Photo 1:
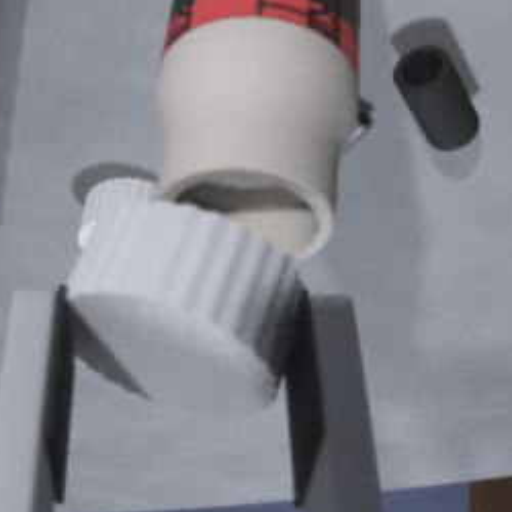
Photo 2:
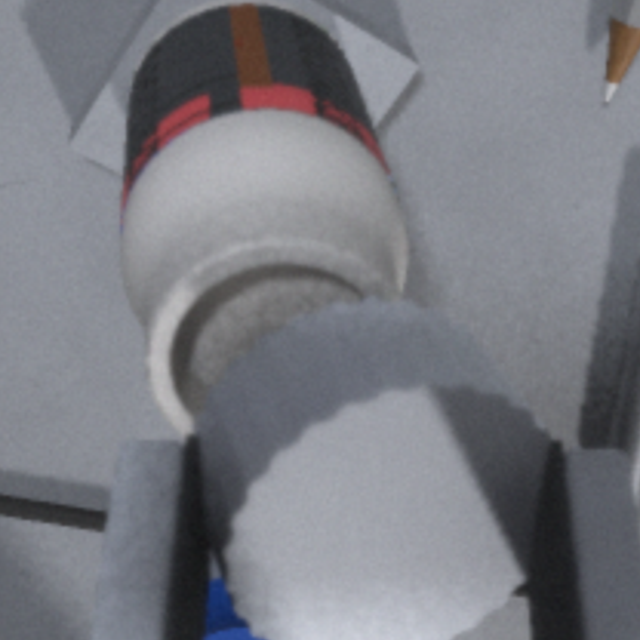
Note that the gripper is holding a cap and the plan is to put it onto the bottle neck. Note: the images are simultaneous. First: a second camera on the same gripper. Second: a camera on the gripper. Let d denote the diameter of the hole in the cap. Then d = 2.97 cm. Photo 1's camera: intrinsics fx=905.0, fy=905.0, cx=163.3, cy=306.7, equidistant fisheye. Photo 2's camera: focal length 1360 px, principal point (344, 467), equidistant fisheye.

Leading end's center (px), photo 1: (197, 272)
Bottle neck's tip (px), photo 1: (243, 222)
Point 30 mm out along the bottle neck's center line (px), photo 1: (222, 396)
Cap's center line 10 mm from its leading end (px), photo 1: (175, 328)
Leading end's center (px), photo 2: (348, 442)
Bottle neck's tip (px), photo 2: (279, 361)
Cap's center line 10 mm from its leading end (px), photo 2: (381, 501)
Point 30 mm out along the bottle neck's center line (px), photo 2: (306, 538)
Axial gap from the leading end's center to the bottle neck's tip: 12 mm
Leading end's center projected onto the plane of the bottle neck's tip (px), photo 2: (335, 379)
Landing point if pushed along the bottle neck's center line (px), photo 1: (206, 207)
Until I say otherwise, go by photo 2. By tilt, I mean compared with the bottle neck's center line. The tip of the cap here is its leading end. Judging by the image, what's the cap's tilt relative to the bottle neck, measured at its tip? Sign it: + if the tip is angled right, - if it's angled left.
-11°
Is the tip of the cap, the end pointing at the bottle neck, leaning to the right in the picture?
No
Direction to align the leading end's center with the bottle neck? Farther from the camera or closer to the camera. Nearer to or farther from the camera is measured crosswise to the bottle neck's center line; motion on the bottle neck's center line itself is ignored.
Closer
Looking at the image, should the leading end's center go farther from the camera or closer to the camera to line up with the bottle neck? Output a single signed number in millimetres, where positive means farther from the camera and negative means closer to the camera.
-4
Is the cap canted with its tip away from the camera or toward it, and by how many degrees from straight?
Tip toward the camera, 3°
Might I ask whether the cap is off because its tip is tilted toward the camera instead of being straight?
Yes
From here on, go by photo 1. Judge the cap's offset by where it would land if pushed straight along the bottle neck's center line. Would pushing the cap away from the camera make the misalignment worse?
No
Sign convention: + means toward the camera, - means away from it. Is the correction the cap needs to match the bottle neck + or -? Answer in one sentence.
The correction is -.
